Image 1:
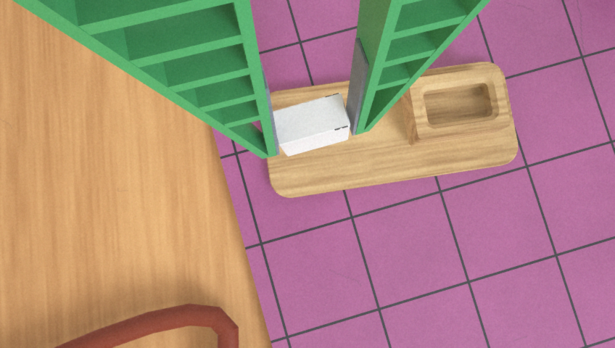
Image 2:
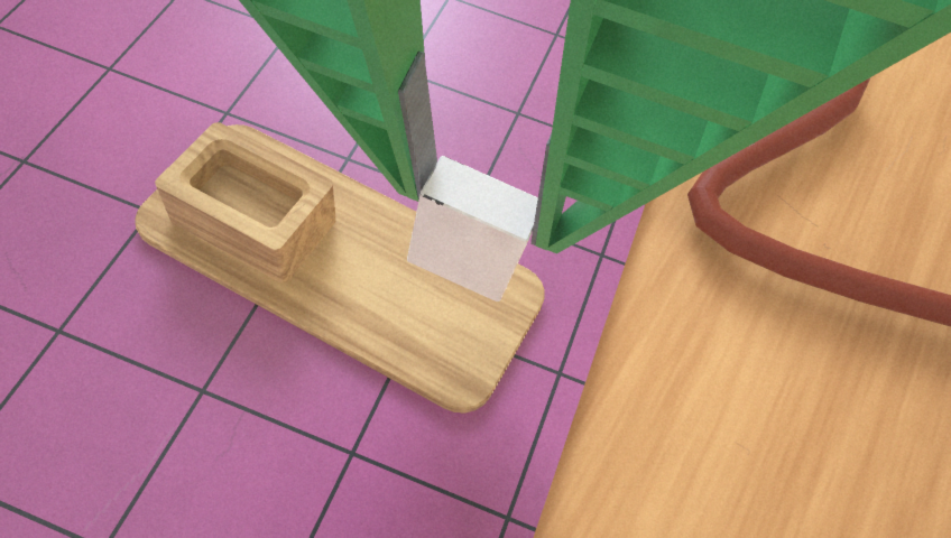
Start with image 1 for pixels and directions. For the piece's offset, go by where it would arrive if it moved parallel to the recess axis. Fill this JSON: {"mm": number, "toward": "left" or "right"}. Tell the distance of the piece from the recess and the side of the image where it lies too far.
{"mm": 43.7, "toward": "left"}

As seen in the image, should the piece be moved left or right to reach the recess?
Right

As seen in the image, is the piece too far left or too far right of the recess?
Too far left

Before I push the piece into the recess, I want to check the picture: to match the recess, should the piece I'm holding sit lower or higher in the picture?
higher

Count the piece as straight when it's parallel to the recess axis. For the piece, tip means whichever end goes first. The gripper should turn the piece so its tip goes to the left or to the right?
So the tip goes to the left.

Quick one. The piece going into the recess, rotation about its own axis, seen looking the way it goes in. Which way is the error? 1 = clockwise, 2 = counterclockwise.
2
